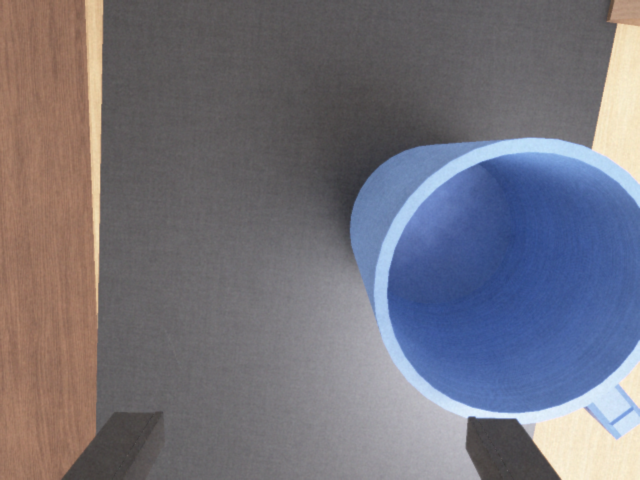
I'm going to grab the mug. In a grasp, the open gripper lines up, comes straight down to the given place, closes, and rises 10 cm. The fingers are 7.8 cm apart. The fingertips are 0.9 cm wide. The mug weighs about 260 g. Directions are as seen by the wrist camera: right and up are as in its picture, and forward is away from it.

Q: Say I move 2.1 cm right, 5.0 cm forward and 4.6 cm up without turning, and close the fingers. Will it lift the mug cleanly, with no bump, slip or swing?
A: Yes.

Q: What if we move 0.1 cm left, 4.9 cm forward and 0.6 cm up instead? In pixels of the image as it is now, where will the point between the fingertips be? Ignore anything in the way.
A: (314, 358)

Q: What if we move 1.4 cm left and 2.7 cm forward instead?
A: (273, 394)
